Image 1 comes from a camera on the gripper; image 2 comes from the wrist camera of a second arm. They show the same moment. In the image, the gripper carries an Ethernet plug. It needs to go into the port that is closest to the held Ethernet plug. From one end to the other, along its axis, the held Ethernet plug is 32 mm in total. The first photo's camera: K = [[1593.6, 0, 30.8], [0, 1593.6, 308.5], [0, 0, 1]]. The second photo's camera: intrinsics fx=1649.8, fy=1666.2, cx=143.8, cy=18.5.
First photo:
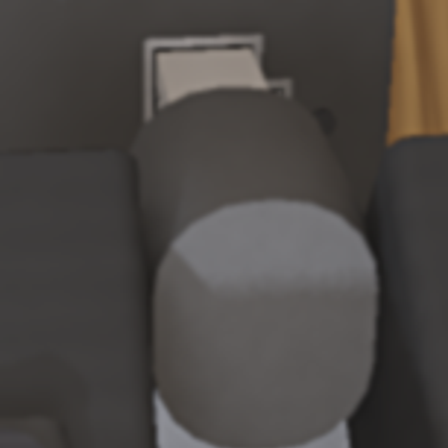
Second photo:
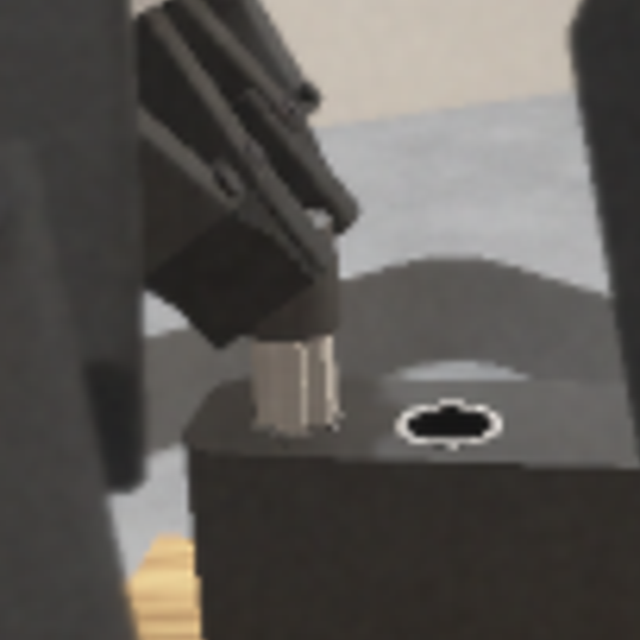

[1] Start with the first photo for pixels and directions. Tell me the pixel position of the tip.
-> (202, 127)
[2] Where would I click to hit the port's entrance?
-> (202, 126)
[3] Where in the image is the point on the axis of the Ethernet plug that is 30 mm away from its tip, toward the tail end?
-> (258, 313)
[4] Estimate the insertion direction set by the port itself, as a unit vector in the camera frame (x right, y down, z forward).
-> [-0.01, -0.44, 0.90]
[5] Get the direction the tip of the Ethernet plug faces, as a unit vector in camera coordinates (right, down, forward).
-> [-0.01, -0.44, 0.90]
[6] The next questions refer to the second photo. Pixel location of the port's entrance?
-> (298, 420)
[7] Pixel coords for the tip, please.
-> (298, 419)
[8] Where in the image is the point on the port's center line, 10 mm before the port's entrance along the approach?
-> (292, 359)
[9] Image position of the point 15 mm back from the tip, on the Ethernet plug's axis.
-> (290, 327)
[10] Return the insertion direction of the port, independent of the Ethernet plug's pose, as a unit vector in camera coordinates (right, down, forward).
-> [0.10, 0.98, 0.15]
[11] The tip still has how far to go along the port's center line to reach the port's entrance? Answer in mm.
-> 0 mm
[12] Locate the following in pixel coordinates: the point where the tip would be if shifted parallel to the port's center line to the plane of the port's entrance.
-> (298, 420)
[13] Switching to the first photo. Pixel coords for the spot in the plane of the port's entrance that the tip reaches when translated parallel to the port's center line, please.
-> (202, 126)
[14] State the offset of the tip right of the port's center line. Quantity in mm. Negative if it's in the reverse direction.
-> 0
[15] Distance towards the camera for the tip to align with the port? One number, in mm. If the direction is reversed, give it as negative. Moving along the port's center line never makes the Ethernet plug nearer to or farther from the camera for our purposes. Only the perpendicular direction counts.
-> 0
